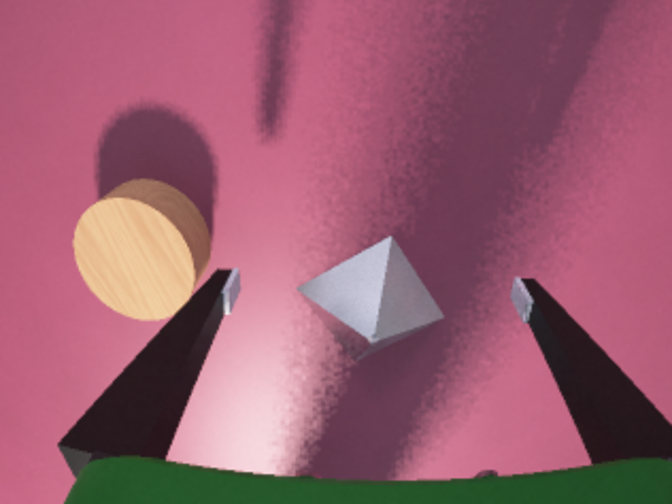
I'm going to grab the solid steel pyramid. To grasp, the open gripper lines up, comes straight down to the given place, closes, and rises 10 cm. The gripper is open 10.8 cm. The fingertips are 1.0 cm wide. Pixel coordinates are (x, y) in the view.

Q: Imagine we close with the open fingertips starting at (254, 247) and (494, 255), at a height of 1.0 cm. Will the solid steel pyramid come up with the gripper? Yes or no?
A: No
